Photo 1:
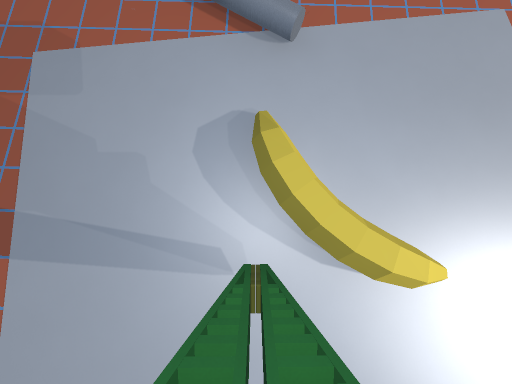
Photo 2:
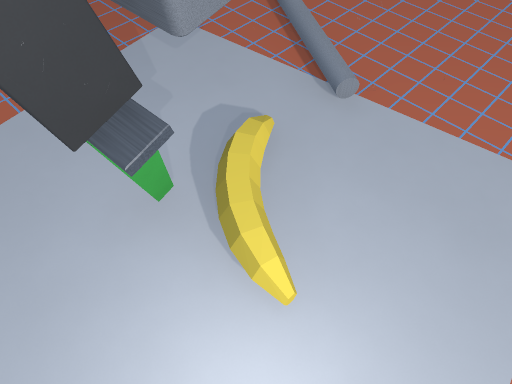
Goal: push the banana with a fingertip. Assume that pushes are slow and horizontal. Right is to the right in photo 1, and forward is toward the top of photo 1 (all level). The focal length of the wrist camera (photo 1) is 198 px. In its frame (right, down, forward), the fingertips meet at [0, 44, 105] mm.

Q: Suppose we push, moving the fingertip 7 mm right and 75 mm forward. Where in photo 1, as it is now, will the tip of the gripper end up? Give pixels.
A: [267, 142]

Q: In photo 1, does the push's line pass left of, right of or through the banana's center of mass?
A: Left of it

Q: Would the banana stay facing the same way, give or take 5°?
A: No

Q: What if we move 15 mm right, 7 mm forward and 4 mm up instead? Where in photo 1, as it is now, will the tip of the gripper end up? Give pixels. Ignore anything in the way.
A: [284, 264]

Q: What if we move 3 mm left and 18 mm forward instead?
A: [249, 240]

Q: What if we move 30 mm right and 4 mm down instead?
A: [309, 274]

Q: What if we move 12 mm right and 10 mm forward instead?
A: [277, 255]
